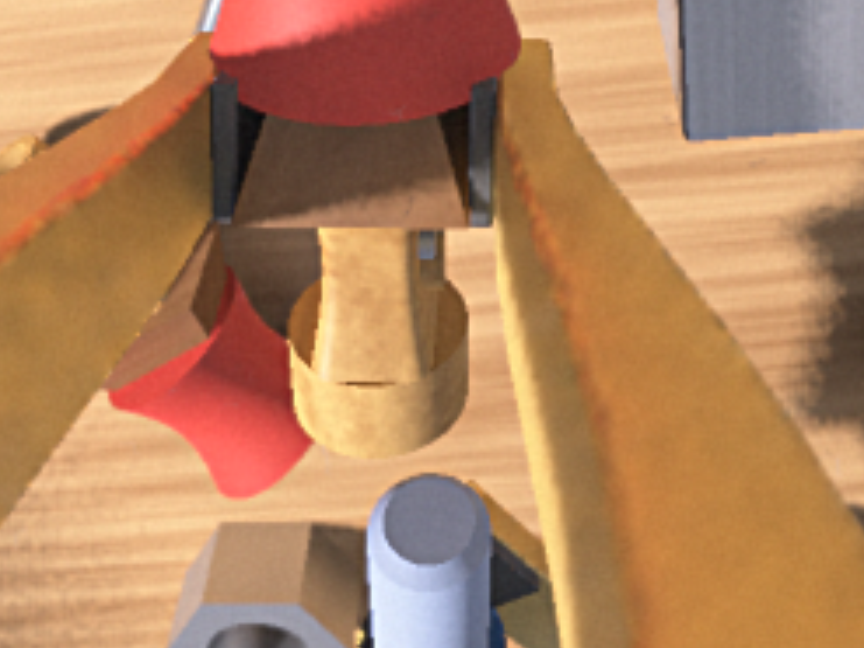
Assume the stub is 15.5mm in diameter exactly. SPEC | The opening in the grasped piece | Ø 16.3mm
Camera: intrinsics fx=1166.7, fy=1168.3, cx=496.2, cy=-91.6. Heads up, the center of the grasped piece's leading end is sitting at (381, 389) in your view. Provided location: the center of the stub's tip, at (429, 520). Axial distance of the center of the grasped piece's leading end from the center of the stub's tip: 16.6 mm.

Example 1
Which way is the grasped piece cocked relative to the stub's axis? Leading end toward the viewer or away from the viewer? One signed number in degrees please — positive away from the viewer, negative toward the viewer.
-8

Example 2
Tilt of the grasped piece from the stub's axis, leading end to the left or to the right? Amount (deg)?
0°

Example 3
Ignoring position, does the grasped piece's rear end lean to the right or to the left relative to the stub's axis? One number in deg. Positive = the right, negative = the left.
0

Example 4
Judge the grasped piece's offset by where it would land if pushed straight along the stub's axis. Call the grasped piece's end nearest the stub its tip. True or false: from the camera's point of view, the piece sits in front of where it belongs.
False
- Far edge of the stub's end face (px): (426, 477)
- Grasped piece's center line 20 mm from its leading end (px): (376, 256)
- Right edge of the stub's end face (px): (475, 516)
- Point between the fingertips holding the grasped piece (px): (374, 90)
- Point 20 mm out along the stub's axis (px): (427, 415)
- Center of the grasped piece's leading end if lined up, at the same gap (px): (427, 434)
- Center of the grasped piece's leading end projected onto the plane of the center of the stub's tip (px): (386, 474)
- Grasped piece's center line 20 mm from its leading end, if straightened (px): (376, 273)
